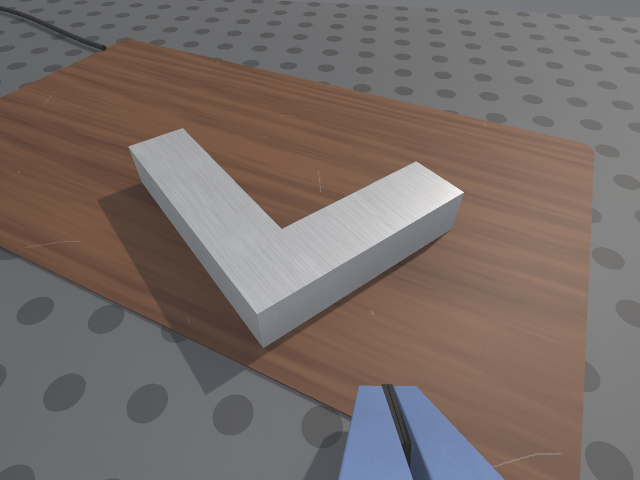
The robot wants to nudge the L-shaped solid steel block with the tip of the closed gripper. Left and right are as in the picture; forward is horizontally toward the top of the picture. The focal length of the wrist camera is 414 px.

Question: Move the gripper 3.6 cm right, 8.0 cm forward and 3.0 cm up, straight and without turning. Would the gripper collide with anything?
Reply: No.

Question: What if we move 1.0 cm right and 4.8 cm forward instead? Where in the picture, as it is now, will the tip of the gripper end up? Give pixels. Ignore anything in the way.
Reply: [396, 281]

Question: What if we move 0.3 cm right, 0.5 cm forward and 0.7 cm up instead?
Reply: [396, 372]
